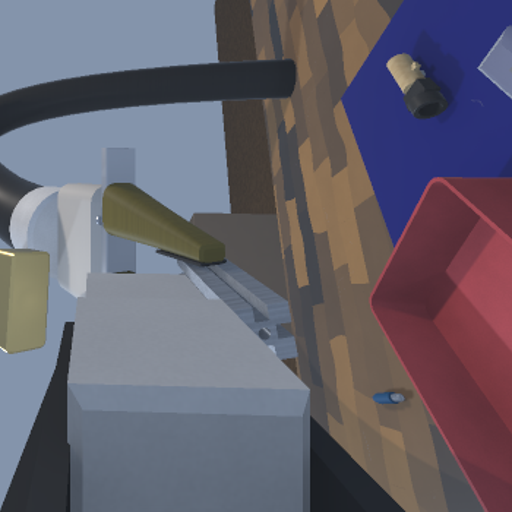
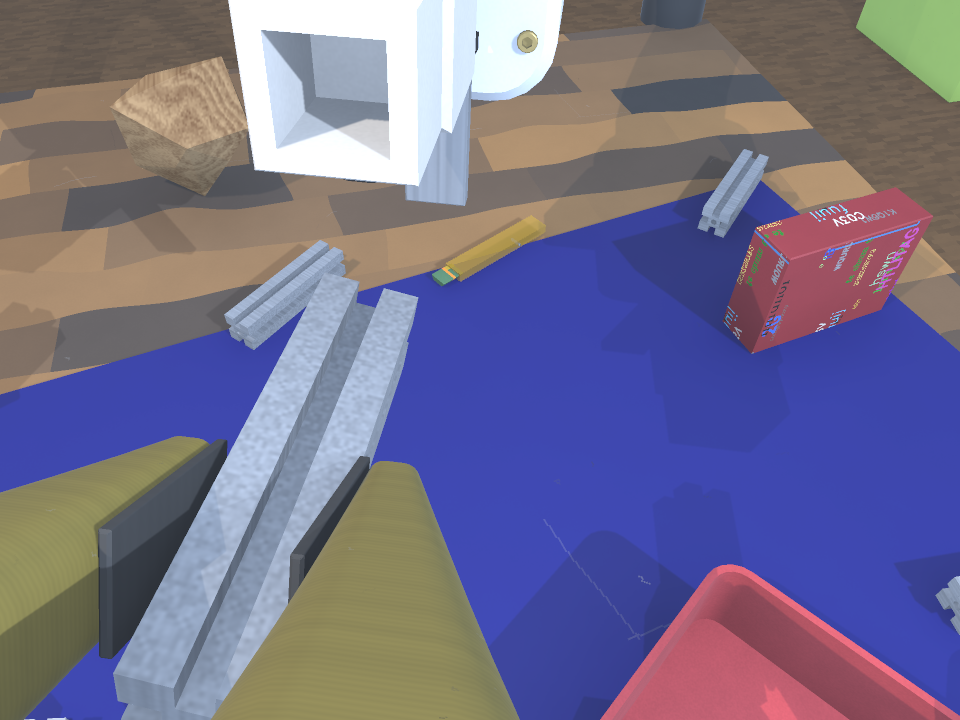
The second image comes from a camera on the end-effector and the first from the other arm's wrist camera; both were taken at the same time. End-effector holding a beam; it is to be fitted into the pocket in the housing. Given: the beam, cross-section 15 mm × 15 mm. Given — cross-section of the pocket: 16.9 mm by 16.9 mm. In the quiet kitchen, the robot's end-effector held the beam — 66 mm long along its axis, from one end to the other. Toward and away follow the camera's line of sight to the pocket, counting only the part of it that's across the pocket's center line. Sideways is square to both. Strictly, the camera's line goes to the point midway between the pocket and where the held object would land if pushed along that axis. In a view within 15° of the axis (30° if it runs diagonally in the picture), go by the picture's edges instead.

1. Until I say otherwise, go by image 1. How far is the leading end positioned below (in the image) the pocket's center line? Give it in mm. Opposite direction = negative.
4.6
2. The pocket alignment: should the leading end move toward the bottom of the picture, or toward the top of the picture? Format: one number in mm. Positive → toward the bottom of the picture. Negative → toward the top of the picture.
-4.6
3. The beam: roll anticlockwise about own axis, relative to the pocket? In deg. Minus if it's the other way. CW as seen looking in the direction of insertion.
-10.4
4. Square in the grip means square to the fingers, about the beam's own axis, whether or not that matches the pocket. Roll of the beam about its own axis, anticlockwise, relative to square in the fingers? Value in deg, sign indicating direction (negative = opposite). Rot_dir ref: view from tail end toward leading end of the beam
-10.4
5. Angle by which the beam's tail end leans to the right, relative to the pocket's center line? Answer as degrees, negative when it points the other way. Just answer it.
-0.3
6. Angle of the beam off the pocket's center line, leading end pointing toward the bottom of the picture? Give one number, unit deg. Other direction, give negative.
0.6
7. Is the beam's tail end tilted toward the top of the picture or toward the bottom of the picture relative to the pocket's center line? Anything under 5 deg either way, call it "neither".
neither
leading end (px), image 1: (264,333)
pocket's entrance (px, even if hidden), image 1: (135,321)
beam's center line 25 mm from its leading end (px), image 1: (229,299)
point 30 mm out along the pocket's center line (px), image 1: (125,284)
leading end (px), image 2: (365,321)
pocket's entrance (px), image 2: (328,97)
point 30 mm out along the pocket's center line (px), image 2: (251,203)
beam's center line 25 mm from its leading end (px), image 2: (320,430)
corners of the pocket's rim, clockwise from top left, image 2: (260,29), (386,40), (390,160), (276,149)
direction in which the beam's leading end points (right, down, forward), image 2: [0.14, -0.62, 0.77]
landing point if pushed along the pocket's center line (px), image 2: (372,303)
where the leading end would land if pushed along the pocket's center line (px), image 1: (273,342)
